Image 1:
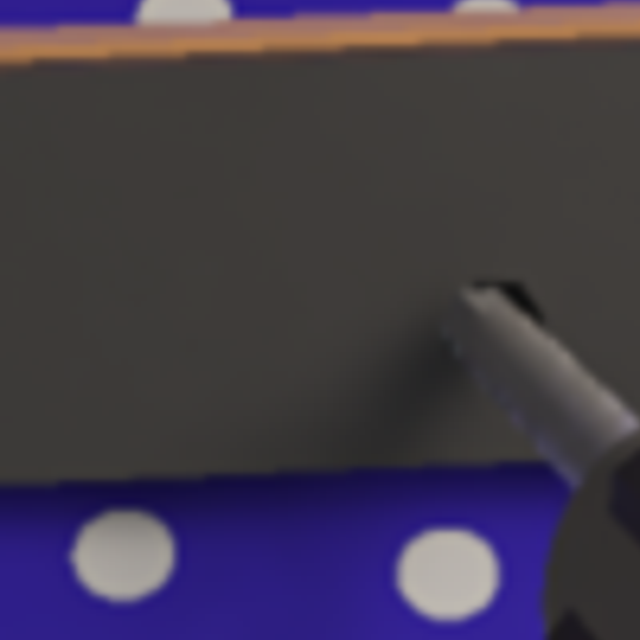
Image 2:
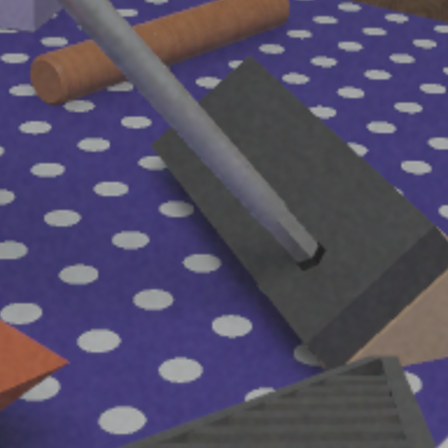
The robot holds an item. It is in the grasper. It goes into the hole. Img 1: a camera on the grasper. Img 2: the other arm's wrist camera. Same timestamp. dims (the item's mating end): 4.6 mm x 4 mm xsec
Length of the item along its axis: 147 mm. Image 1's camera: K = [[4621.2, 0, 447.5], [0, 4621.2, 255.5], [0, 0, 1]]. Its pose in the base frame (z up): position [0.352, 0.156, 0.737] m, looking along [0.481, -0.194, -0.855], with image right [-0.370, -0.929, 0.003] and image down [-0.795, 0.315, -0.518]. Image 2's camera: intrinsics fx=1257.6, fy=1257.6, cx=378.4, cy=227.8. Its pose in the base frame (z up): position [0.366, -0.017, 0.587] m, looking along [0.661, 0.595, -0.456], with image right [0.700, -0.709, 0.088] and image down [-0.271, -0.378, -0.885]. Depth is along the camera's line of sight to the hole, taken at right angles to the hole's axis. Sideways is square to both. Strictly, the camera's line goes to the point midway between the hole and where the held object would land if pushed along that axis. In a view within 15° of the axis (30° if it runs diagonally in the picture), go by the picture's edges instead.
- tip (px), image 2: (305, 250)
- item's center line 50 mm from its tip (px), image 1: (617, 466)
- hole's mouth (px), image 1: (499, 320)
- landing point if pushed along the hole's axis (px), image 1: (475, 321)
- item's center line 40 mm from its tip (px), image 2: (153, 79)
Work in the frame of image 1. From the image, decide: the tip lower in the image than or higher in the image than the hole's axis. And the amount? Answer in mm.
0.0 mm
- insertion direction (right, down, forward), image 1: [-0.04, -0.16, 0.99]
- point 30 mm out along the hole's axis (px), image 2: (188, 128)
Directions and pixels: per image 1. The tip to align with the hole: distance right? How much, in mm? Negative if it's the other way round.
1.4
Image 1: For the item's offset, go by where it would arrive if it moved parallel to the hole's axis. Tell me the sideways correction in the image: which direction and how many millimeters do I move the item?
Right, 1.4 mm
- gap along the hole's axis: 0.3 mm
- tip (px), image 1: (476, 322)
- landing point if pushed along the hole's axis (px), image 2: (307, 252)
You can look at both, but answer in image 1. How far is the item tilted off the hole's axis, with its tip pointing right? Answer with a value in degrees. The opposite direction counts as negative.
-5.7
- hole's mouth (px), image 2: (310, 256)
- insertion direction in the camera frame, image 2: [0.51, 0.59, 0.63]
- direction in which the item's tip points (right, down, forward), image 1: [-0.13, -0.13, 0.98]
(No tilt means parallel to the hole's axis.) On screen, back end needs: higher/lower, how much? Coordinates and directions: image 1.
Lower, 1.7°
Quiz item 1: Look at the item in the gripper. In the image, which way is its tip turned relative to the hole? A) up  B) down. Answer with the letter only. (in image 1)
B
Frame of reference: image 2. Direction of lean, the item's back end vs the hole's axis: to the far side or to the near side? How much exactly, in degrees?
near side, 5.8°
